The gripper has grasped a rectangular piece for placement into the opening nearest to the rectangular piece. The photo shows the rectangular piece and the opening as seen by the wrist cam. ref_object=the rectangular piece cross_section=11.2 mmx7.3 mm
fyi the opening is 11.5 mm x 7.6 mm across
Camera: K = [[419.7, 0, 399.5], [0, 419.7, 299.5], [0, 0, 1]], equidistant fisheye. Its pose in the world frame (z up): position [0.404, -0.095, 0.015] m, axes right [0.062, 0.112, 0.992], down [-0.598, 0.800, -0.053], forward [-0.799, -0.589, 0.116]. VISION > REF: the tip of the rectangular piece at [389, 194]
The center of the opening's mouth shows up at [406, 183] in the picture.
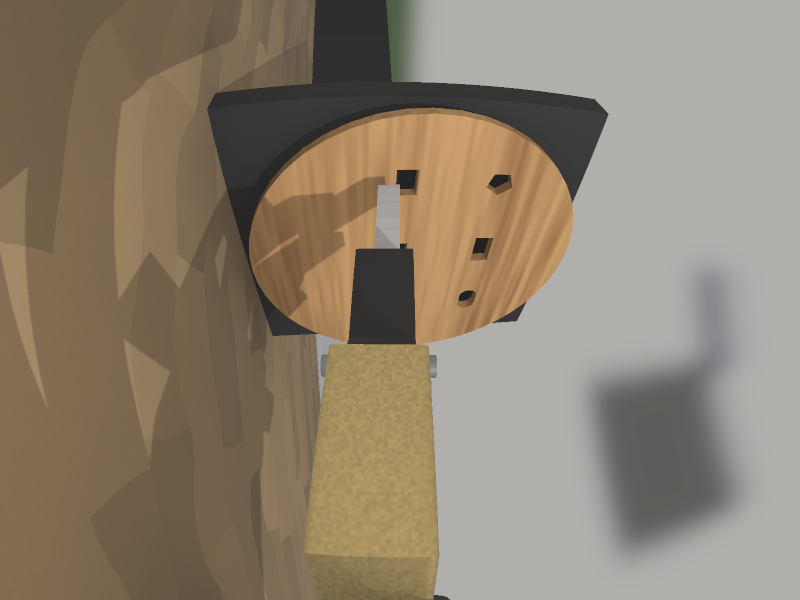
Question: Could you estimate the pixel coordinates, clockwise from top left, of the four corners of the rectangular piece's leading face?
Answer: [380, 184], [397, 184], [397, 204], [381, 204]
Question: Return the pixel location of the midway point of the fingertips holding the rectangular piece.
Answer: [385, 276]
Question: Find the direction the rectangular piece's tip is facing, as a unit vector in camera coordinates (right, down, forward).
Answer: [0.00, -0.86, 0.51]
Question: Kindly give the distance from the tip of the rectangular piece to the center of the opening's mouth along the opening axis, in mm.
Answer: 6.8 mm
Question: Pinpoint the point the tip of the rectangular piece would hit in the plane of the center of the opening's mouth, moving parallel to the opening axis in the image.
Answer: [387, 182]
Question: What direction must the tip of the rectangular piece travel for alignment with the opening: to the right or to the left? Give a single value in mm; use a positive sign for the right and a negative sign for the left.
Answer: 6.8
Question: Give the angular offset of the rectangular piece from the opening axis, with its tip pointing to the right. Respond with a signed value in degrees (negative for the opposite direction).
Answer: 7
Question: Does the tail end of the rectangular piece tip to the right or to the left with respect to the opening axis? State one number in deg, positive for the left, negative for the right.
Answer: 7
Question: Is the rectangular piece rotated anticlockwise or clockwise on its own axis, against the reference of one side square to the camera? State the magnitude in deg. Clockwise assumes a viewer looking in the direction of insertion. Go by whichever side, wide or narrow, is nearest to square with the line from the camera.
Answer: Anticlockwise, 2°
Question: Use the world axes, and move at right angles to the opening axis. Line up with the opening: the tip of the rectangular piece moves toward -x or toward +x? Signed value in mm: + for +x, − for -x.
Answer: -0.5
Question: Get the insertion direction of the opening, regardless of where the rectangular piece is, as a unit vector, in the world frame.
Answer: [0.00, -1.00, 0.00]
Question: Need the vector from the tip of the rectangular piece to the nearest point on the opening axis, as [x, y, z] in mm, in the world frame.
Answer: [-0.5, 0.0, 7.0]
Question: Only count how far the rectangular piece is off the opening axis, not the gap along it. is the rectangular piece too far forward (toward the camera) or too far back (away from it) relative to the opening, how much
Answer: too far forward, 1.8 mm
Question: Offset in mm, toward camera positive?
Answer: 1.8 mm
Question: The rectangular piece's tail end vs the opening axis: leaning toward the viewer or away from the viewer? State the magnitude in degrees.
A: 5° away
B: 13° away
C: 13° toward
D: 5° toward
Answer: A
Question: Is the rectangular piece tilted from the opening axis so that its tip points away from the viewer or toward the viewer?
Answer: Toward
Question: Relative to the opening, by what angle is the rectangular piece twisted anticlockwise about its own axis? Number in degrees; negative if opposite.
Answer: 4
